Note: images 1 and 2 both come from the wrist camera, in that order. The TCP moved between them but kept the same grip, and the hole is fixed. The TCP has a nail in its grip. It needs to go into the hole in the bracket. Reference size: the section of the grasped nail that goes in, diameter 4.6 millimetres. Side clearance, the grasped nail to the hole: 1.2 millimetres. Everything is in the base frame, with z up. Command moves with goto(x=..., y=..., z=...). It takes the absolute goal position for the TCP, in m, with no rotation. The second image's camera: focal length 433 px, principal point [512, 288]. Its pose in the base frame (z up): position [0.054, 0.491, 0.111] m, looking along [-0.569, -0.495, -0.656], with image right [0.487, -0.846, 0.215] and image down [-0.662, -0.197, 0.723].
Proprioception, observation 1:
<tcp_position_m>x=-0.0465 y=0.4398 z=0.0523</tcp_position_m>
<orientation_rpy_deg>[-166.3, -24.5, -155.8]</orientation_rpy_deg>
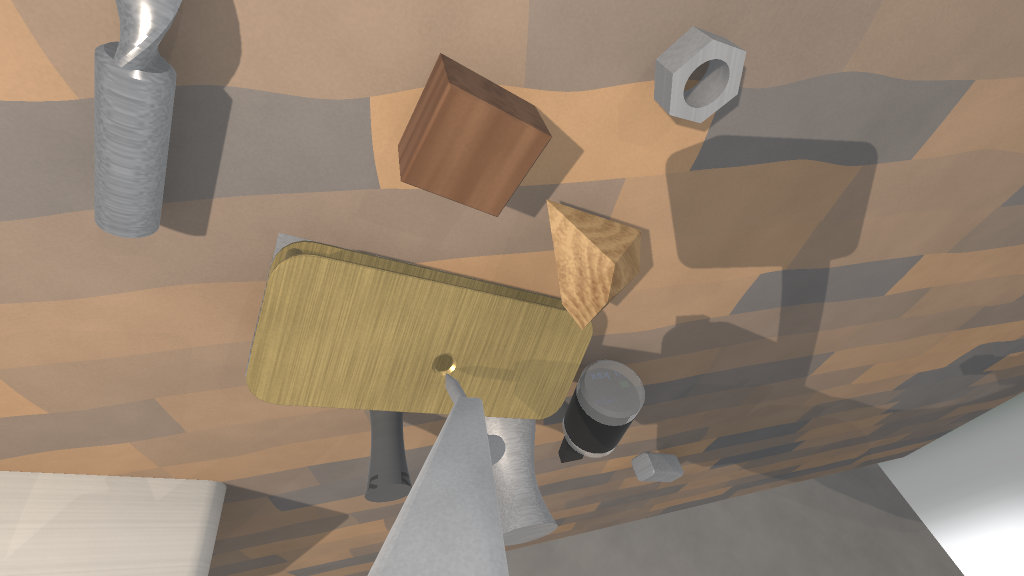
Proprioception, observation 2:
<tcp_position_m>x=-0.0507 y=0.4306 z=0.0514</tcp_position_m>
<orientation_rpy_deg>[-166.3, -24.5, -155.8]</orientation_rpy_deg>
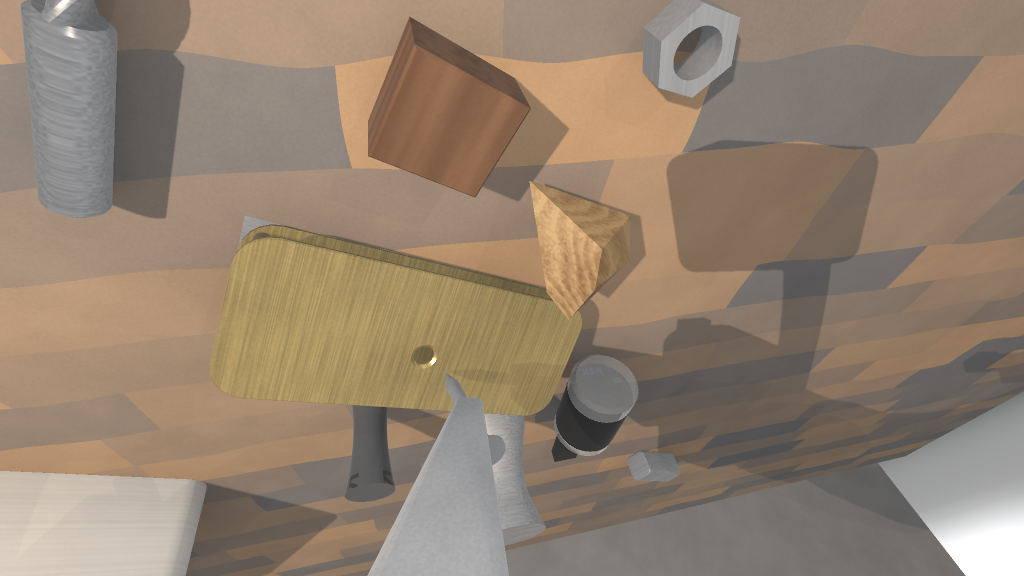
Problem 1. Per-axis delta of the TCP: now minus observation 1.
x=-0.0042 y=-0.0092 z=-0.0009
